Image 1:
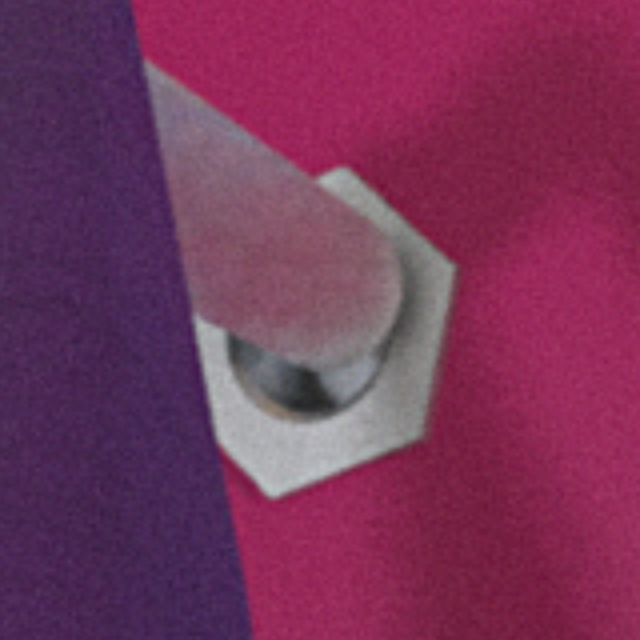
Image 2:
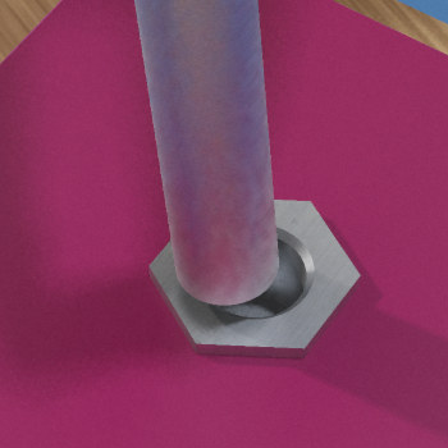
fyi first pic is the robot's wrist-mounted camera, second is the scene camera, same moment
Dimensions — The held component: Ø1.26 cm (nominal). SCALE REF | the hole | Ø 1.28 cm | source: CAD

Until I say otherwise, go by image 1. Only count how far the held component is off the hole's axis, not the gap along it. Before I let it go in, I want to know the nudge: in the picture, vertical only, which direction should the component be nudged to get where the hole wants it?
Down
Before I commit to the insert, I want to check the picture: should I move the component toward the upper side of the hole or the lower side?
Move it toward the lower side in the picture.
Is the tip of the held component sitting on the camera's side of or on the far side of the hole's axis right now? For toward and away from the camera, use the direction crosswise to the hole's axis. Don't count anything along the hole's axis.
camera's side
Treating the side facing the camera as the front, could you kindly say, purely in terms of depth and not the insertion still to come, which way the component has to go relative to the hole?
Toward the back
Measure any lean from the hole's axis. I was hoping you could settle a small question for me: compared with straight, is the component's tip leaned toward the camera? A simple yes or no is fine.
No
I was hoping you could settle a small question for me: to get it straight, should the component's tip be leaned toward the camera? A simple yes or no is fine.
Yes
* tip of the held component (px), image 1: (326, 287)
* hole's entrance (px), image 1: (308, 327)
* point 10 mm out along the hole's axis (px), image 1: (259, 303)
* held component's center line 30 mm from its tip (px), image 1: (196, 210)
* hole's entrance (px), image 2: (254, 270)
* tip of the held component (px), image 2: (227, 264)
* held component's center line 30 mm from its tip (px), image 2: (206, 83)
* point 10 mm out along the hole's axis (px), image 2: (255, 219)
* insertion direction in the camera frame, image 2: [-0.03, 0.50, 0.86]
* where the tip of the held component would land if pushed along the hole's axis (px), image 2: (227, 279)
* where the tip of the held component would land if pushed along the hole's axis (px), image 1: (340, 294)
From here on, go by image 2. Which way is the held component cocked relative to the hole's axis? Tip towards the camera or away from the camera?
towards
